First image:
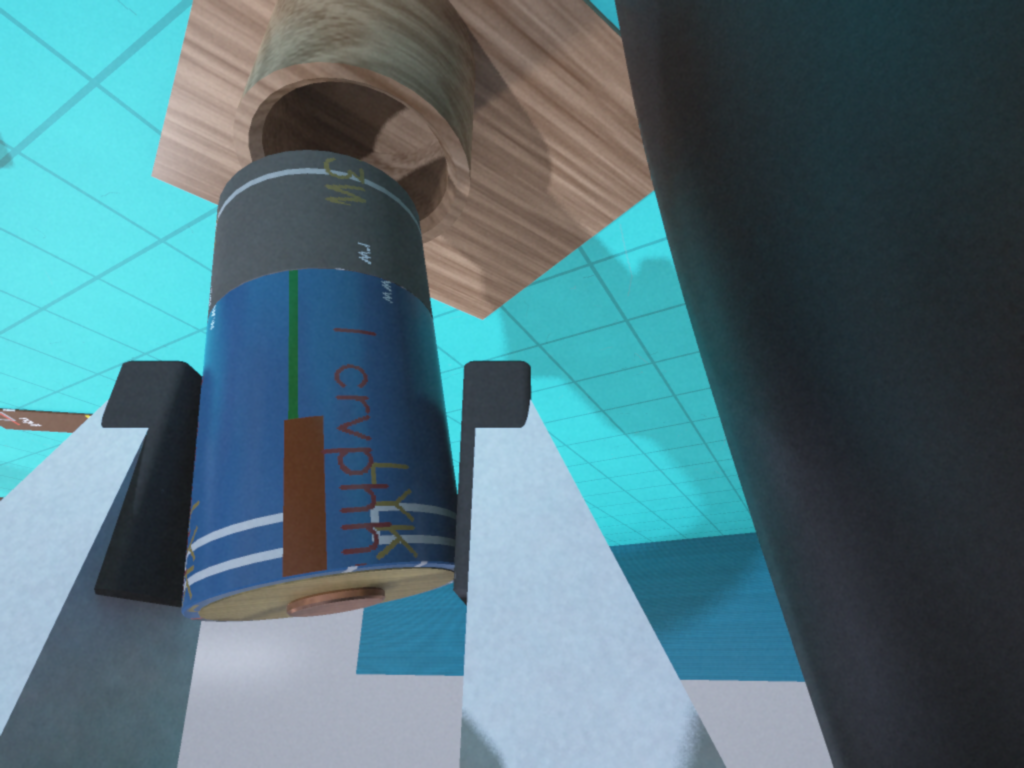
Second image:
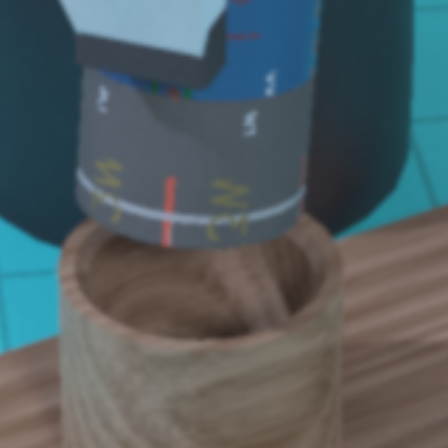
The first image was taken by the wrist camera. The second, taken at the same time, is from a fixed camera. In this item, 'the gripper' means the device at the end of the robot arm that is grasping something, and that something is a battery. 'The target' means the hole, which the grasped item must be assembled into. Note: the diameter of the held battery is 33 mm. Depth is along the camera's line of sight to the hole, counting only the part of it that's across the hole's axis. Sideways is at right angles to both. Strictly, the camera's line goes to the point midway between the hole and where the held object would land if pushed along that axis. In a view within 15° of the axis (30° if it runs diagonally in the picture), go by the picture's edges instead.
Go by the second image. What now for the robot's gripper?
Swing the battery's rear end 4 degrees left and 9 degrees toward the camera, pivoting on its leading end. Shift the battery 1.5 mm right and 3.5 mm away from the camera. Then push it straight in.
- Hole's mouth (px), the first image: (357,174)
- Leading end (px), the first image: (325,228)
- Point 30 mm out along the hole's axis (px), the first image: (332,306)
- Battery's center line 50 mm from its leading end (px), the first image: (334,509)
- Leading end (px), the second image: (189,202)
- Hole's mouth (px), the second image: (200,266)
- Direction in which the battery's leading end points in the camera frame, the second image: [-0.05, 0.95, 0.30]
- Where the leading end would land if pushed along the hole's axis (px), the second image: (190,279)
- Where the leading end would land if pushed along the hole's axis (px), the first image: (336,173)
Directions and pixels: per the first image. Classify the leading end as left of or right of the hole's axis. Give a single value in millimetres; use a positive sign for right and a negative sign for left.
-3.5
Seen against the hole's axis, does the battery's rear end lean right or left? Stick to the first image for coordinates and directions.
Right
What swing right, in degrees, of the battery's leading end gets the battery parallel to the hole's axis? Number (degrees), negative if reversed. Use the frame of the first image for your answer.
10
